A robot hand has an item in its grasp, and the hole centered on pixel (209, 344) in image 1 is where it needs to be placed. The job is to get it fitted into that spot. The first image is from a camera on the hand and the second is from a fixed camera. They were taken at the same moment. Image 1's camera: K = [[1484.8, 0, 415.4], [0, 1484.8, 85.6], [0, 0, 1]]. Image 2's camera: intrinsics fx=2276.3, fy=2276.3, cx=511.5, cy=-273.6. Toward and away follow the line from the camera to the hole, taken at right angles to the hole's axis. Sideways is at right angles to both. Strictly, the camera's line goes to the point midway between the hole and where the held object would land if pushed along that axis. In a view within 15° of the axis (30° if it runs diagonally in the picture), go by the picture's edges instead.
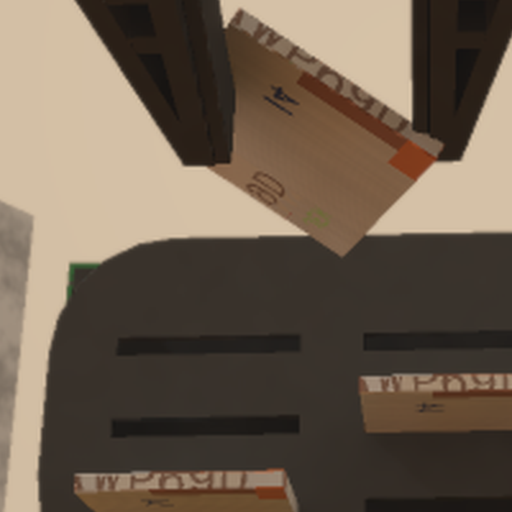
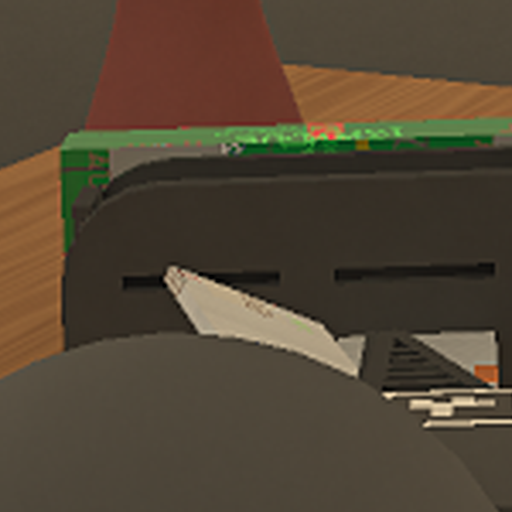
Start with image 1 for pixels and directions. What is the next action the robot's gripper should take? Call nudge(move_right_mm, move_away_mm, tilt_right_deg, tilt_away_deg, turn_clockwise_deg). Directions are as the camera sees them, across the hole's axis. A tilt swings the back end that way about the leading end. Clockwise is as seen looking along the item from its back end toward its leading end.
nudge(-11.9, -4.3, -17, 9, -29)

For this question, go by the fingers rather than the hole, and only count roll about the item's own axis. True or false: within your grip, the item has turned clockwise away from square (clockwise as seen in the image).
True

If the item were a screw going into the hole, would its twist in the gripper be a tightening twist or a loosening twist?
It would be a tightening twist of 30 degrees.
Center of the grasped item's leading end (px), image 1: [259, 193]
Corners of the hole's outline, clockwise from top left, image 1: [117, 337], [301, 334], [300, 352], [116, 355]
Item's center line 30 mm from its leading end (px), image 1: [332, 91]
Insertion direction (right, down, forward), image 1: [0.00, 0.44, 0.90]
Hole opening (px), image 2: [200, 281]
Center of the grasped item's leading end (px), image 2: [243, 301]
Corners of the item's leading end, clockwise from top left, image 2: [170, 264], [321, 323], [314, 337], [163, 278]
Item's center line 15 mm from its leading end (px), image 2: [272, 340]
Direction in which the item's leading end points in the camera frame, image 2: [-0.36, -0.11, 0.93]
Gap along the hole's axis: 32.9 mm
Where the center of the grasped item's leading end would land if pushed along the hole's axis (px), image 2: [262, 227]
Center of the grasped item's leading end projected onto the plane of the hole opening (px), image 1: [283, 284]
